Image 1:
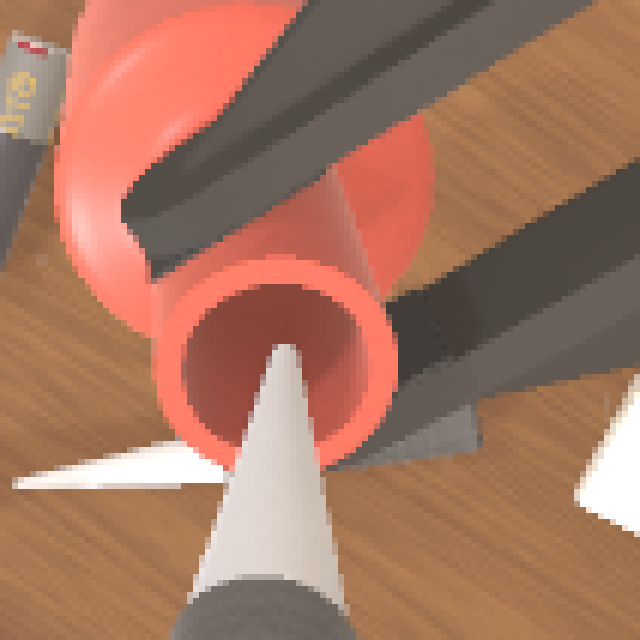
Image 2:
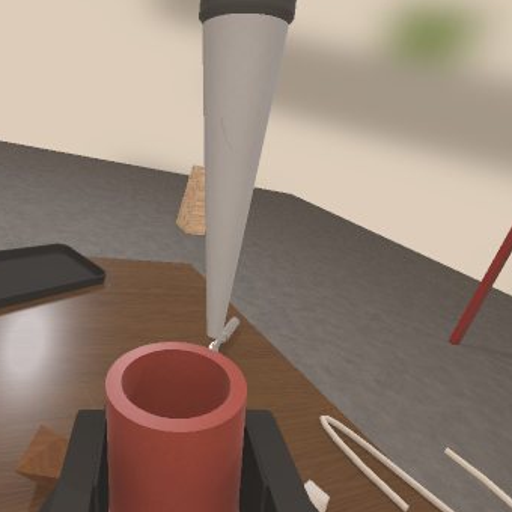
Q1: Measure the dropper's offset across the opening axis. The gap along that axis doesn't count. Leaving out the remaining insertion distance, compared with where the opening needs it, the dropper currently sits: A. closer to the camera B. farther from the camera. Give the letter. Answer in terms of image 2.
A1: A

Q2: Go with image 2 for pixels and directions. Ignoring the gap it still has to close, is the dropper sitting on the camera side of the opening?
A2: Yes

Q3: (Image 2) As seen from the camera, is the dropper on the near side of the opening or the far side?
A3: near

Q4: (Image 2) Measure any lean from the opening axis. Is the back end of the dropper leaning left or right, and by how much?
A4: Right, 3°

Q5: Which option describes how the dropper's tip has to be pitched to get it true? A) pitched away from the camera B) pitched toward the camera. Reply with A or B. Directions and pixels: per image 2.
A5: A

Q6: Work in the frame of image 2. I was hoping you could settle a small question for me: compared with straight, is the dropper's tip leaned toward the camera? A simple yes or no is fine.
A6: Yes

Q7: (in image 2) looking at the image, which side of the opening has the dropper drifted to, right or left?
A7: right

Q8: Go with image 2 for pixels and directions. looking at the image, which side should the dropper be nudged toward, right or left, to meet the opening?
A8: left

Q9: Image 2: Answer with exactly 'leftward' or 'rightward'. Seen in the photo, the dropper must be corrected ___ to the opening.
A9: leftward
